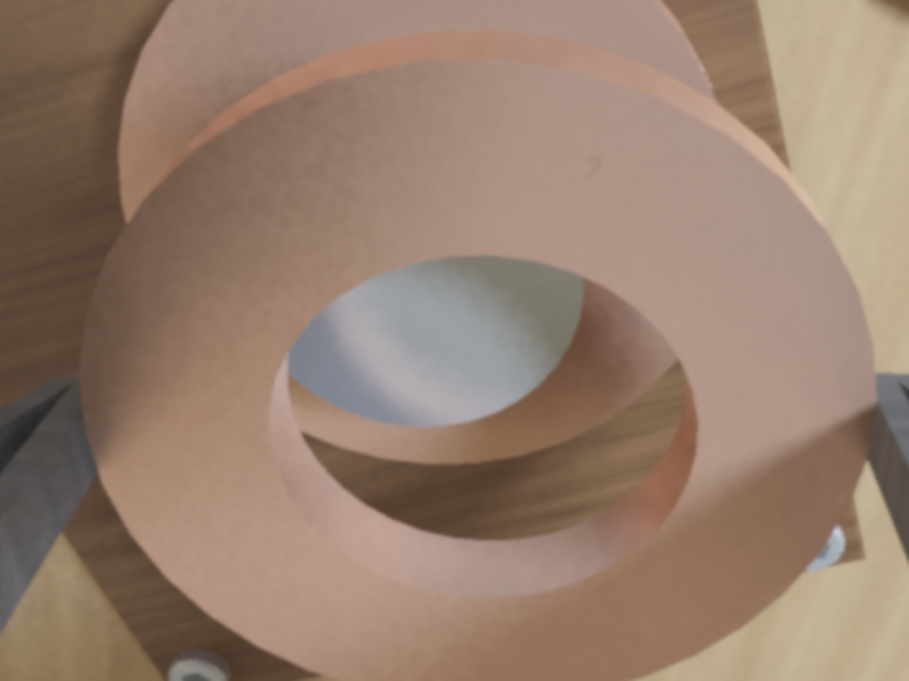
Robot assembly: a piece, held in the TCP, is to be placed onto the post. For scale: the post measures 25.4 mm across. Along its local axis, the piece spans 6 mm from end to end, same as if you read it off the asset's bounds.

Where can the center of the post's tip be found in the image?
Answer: [411, 285]
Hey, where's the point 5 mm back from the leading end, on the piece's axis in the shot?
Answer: [486, 436]
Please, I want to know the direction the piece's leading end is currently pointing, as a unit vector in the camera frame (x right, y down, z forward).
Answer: [-0.03, -0.53, 0.85]
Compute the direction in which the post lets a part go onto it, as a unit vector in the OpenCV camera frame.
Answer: [-0.01, -0.50, 0.87]
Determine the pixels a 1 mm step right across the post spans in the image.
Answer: 13.7
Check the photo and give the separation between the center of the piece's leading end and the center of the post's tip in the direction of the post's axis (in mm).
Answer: 7.4 mm
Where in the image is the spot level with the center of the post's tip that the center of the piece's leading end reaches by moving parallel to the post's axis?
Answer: [494, 339]
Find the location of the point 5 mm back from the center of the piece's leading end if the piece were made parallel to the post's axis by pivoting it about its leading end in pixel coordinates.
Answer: [484, 434]
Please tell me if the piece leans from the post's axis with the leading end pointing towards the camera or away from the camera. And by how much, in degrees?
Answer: Towards, 1°
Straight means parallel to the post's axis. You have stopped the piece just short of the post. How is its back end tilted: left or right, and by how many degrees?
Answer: Right, 2°
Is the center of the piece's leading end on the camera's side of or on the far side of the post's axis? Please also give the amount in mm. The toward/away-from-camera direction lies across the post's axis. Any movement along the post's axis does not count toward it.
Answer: Far side, 3.3 mm
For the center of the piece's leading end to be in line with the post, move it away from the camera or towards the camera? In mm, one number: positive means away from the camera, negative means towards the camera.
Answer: -3.3
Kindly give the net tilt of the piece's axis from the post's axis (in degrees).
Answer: 2°
